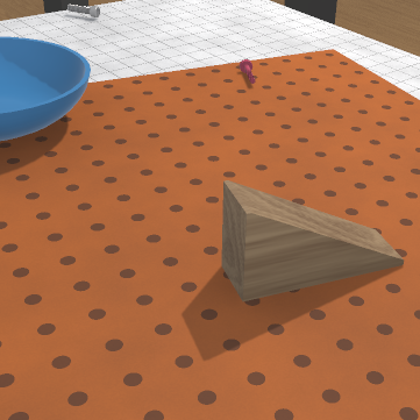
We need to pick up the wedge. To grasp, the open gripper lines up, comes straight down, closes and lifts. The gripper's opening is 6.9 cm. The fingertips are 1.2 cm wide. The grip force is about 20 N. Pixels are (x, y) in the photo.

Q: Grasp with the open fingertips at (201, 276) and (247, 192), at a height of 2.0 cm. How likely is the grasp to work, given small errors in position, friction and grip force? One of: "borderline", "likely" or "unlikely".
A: unlikely
